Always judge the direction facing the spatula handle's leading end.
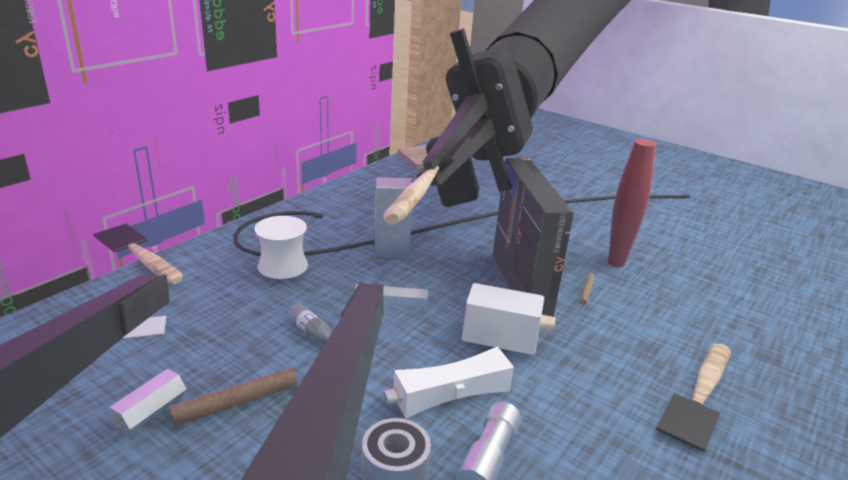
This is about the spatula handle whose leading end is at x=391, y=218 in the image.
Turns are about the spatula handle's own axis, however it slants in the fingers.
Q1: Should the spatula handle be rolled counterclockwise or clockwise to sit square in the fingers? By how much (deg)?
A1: Clockwise, 15 degrees
